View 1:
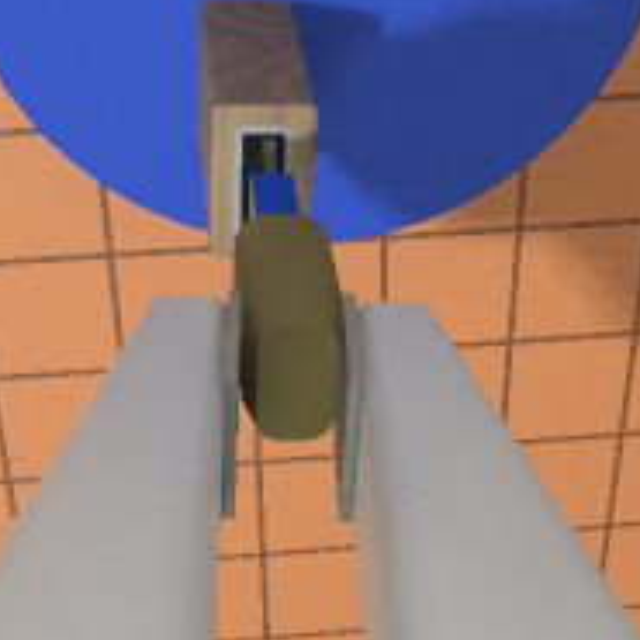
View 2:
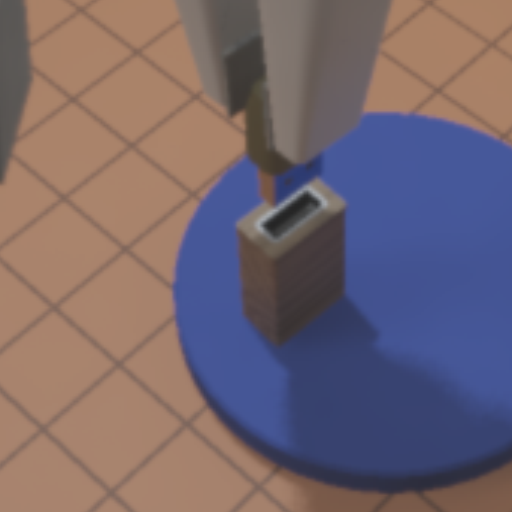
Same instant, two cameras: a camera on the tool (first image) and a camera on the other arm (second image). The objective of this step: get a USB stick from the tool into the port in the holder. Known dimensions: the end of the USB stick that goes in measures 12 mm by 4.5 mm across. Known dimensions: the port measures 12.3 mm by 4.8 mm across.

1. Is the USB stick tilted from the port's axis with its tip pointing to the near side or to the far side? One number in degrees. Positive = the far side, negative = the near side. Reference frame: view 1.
0

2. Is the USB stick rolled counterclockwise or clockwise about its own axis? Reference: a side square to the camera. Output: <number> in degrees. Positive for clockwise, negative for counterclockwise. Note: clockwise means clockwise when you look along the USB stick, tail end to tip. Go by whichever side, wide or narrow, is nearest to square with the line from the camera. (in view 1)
10
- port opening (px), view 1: (262,183)
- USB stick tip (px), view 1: (269,223)
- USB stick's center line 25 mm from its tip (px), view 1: (291,356)
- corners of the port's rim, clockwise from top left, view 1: (242,132), (286,132), (281,232), (239,233)
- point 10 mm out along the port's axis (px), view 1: (269,228)
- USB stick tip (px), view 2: (290,185)
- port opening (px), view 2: (291,214)
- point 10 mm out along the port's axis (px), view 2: (290,182)
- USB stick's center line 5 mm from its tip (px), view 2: (290,168)
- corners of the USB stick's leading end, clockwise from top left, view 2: (258,195), (306,160), (323,174), (274,210)
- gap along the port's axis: 9.1 mm
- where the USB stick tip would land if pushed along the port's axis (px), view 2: (291,214)
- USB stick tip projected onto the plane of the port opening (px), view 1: (262,183)
